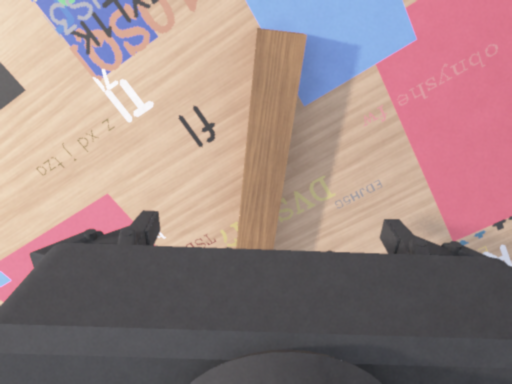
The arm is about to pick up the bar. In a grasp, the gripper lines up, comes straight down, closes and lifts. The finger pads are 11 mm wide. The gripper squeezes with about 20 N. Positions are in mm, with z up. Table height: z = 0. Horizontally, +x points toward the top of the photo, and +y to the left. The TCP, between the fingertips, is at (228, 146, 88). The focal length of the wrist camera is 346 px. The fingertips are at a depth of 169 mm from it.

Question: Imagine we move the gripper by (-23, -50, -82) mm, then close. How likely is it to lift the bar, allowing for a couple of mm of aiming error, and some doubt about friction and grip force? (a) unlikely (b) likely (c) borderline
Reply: a

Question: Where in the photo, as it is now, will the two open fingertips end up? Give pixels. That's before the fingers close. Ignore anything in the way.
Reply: (260, 187) and (409, 192)

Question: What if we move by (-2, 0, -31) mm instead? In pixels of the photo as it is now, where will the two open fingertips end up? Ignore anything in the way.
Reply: (174, 195) and (363, 202)

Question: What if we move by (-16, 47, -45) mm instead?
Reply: (106, 203) and (280, 209)
